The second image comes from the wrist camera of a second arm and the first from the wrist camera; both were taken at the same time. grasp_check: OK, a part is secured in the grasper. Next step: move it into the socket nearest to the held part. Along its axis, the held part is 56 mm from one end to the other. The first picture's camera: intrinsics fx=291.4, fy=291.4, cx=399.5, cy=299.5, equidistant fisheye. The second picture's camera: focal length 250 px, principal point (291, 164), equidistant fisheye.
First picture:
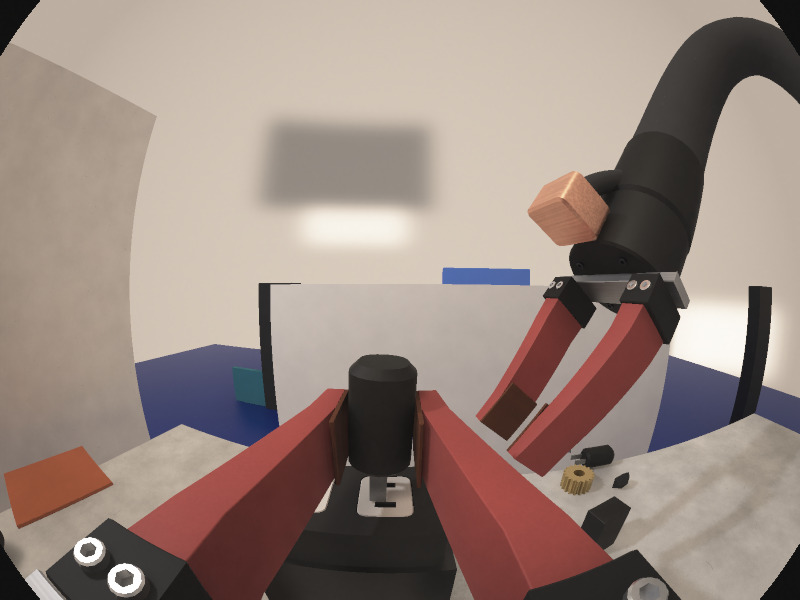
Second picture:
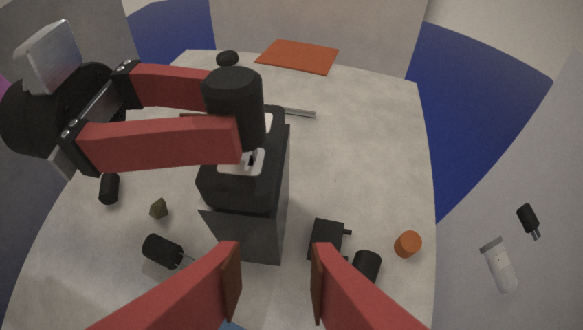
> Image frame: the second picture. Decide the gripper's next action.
Swing the part's top 3° away from the camera, pivoting on its tip. Shift the part 2.8 mm left and 1.8 mm towards the camera. Then push it straight in.

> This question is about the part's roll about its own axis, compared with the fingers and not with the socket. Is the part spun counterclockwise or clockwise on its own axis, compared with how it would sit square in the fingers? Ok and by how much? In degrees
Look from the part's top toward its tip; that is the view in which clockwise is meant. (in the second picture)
0°
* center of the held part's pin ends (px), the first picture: (378, 491)
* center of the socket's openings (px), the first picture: (385, 494)
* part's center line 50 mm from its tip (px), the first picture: (383, 376)
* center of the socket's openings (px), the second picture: (240, 159)
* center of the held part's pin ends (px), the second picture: (245, 155)
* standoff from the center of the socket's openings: 0.3 mm
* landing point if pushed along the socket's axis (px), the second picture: (245, 156)
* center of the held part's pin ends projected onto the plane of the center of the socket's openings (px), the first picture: (378, 491)

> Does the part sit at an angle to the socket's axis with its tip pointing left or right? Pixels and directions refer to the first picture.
left

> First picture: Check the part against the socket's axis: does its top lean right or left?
right
